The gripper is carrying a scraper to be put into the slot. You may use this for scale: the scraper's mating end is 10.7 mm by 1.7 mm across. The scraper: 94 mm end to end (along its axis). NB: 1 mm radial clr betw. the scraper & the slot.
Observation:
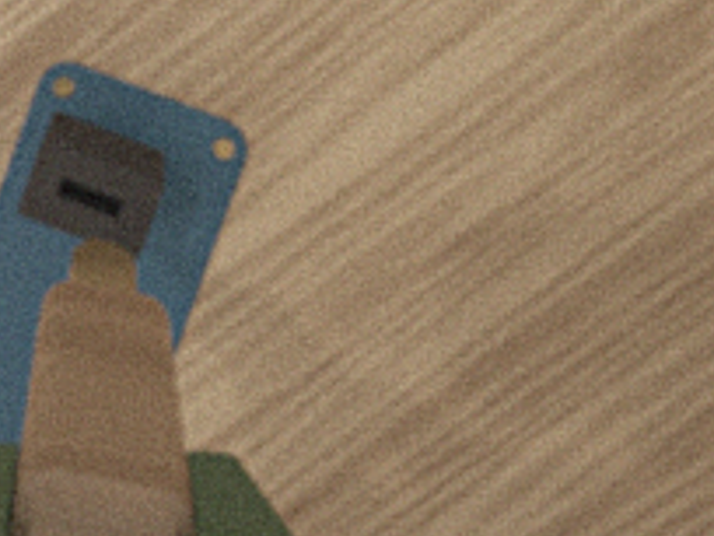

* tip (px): (103, 243)
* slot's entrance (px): (90, 198)
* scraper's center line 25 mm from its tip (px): (103, 295)
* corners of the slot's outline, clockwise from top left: (62, 176), (125, 201), (119, 220), (55, 195)
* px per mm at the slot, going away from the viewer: 5.3
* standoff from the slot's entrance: 14 mm
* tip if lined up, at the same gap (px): (86, 219)
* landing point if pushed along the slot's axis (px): (106, 220)
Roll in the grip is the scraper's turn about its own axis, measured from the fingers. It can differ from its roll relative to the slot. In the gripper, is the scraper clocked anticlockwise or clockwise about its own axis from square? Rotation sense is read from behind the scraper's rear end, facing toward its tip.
clockwise
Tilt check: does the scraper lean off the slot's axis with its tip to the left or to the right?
left
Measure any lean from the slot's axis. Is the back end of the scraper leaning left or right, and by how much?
Right, 2°
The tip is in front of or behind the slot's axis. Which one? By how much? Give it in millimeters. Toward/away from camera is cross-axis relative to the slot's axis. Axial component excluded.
behind, 4 mm
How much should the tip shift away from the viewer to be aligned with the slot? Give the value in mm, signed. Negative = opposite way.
-4
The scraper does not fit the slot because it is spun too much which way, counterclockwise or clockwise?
counterclockwise
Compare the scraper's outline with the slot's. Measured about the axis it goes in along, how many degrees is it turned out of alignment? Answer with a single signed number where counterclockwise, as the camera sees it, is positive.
+9 degrees
